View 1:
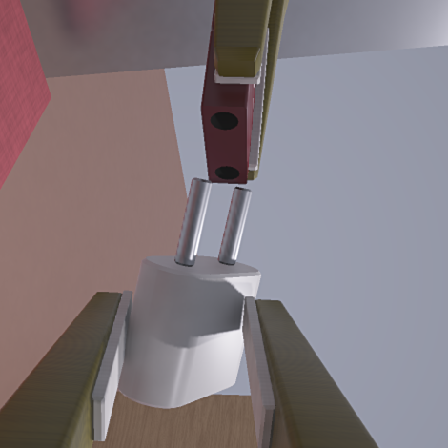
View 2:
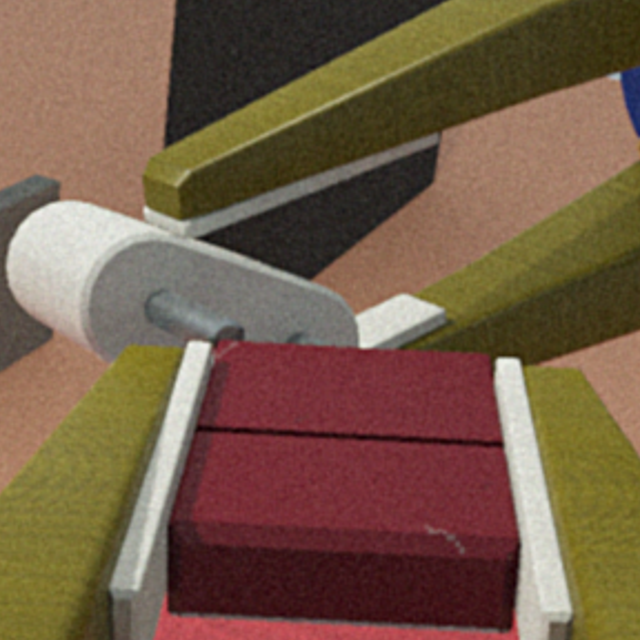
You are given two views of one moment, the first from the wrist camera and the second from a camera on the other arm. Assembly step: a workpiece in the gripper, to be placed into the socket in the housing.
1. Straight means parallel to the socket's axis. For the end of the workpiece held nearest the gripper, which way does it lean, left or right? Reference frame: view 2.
left
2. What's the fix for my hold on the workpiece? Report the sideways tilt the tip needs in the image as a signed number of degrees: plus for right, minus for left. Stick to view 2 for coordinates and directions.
-30°
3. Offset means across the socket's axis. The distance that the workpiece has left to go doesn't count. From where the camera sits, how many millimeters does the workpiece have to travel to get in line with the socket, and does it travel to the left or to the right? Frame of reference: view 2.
5 mm, to the right
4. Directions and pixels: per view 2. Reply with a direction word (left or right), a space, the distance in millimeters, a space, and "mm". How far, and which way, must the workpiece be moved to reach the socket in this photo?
right 5 mm
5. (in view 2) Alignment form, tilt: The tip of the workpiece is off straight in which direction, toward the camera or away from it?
The tip is off straight by 12° toward the camera.
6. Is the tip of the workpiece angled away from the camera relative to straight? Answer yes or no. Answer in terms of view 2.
no
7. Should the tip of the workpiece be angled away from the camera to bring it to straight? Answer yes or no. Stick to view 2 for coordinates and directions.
yes
